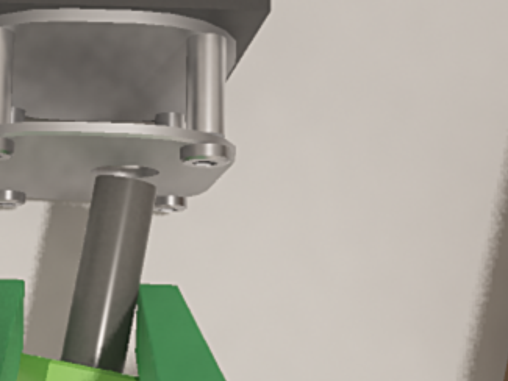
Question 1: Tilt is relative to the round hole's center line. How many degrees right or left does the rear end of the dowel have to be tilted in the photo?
9° right.
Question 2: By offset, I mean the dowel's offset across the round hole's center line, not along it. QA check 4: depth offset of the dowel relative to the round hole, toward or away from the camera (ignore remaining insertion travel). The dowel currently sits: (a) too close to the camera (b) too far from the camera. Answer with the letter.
a
